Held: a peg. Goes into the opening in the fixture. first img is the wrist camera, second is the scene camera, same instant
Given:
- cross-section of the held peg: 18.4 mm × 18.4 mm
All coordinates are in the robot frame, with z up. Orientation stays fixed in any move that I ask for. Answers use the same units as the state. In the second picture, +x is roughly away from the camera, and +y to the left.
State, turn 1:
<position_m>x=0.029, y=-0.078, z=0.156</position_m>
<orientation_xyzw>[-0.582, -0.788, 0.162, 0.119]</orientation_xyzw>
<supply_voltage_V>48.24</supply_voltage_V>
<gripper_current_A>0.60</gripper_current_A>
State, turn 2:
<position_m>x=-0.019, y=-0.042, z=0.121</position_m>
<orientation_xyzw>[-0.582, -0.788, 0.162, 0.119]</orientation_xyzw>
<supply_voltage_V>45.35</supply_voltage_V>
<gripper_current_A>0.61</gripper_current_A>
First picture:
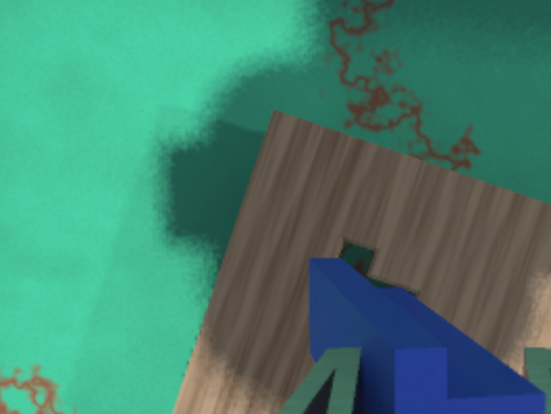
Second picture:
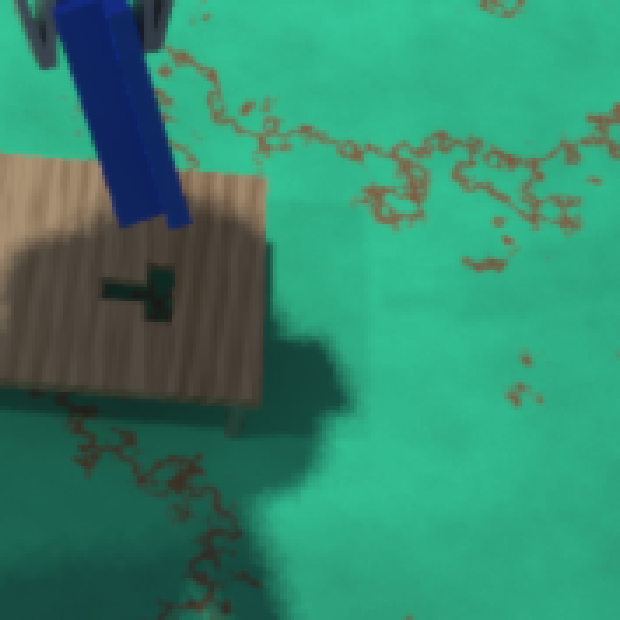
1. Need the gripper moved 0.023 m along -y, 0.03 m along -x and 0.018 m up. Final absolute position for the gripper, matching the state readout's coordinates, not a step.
x=-0.049, y=-0.065, z=0.139
